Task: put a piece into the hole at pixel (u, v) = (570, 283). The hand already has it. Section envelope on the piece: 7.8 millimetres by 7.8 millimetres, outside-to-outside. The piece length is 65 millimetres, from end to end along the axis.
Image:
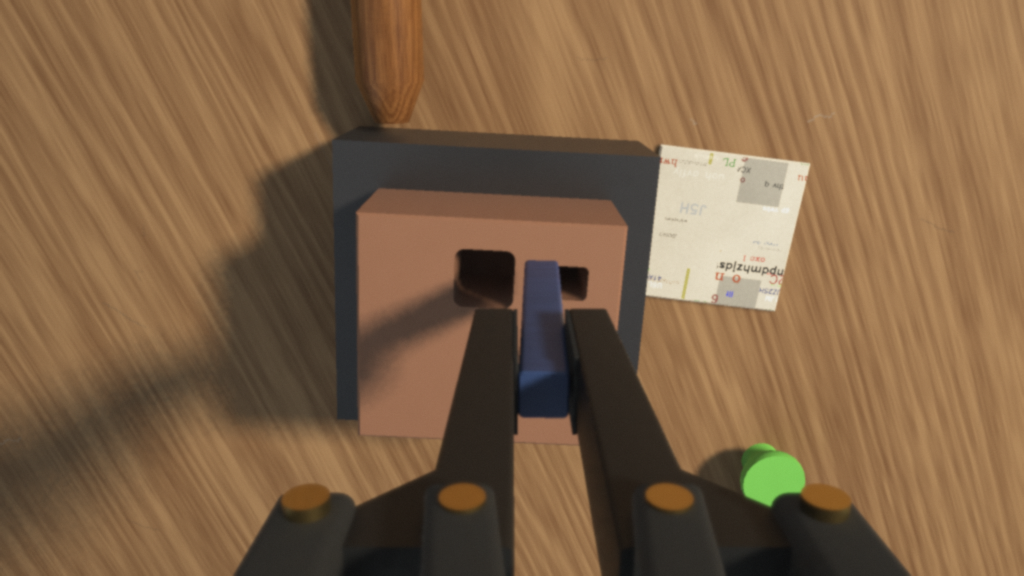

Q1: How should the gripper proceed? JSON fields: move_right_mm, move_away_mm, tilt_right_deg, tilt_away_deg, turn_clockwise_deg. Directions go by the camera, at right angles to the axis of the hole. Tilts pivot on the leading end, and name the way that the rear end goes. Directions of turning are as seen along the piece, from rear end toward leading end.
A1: {"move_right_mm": 6.5, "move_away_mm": 6.7, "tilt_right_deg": 2, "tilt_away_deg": 1, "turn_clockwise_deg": 3}
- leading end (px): (541, 276)
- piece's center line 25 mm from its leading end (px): (541, 310)
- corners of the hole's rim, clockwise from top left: (553, 265), (589, 267), (586, 301), (551, 299)
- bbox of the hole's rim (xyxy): [551, 265, 589, 301]
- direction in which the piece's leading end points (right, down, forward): [0.03, -0.29, 0.96]
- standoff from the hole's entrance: 11.4 mm
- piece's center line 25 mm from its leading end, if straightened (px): (545, 311)
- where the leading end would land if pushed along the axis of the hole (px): (539, 263)
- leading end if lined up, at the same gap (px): (573, 297)
